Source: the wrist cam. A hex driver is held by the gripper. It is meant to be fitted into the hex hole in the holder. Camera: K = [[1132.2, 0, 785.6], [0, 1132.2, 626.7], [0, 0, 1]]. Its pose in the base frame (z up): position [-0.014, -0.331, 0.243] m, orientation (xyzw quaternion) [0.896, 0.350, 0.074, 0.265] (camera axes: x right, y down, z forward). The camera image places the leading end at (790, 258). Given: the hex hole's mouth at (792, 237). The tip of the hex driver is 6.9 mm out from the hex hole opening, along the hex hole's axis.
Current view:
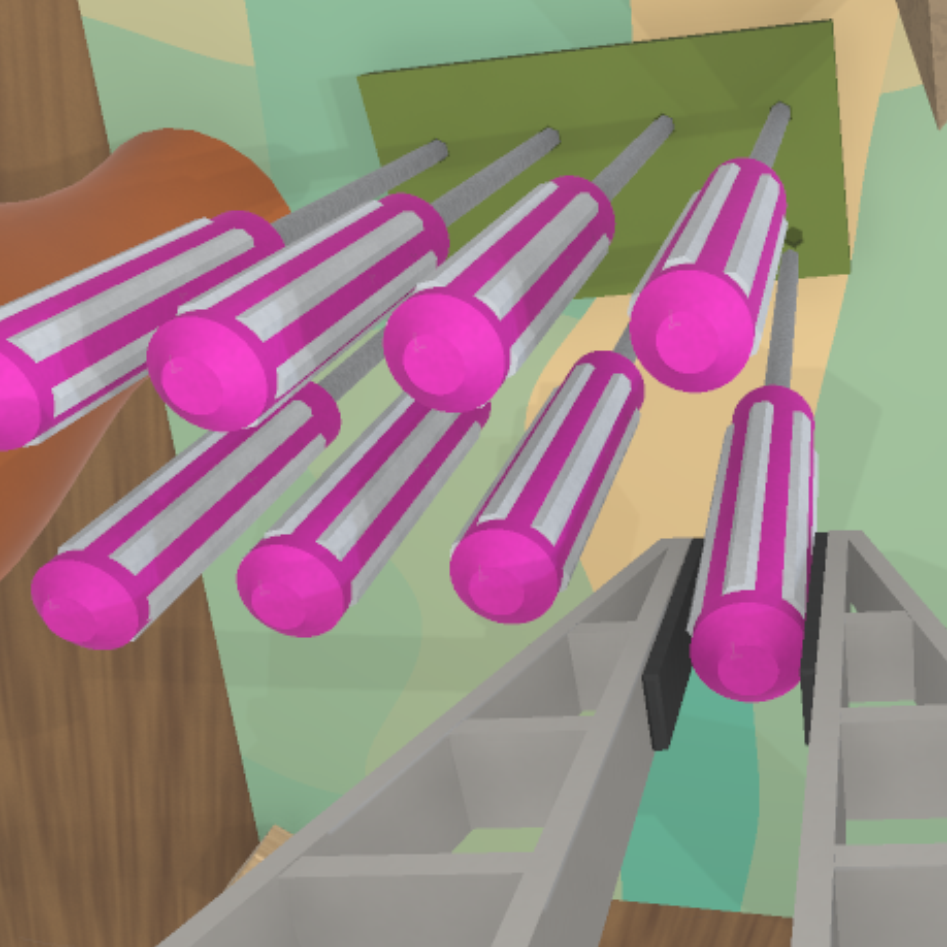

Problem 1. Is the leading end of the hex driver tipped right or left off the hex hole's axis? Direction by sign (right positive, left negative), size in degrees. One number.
-1

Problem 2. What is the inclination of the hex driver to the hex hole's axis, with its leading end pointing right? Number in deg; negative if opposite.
-1

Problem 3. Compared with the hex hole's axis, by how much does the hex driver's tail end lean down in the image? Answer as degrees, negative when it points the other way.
0

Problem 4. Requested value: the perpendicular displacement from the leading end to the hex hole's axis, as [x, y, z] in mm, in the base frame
[-1.5, 1.9, 0.0]

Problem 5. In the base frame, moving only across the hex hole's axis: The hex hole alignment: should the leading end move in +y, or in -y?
+y

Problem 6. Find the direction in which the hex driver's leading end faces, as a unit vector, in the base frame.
[-0.02, -0.01, -1.00]

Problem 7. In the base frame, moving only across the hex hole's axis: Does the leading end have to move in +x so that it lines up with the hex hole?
no

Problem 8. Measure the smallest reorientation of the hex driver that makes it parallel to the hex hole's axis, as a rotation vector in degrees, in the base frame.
[1, -1, 0]

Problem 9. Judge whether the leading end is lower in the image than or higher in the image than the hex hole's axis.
lower

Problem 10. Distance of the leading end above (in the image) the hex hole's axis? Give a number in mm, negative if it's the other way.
-2.4
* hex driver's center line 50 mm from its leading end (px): (782, 338)
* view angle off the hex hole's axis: 13°
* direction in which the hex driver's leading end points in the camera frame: [0.03, -0.53, 0.85]
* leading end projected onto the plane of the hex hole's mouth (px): (792, 249)
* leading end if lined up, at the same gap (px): (791, 245)
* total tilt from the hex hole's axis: 1°
